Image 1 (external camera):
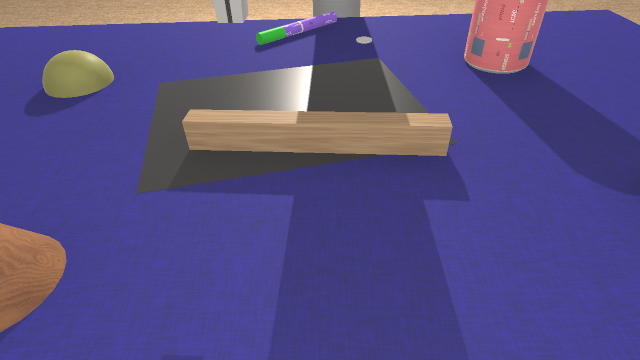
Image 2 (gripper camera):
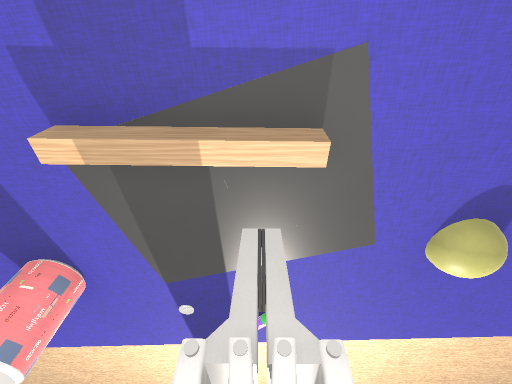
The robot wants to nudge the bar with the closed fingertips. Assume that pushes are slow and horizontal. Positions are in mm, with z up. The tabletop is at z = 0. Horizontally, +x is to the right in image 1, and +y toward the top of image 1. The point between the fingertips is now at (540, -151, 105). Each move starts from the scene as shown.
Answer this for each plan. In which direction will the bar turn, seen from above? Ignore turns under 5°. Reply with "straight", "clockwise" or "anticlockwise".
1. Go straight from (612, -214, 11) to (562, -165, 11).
clockwise
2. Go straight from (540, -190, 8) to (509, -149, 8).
clockwise
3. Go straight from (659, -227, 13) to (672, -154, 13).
anticlockwise
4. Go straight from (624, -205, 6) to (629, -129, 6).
anticlockwise
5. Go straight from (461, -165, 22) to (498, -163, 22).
straight
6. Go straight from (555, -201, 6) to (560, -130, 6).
clockwise
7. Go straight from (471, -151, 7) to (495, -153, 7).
straight
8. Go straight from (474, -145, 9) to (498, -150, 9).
straight
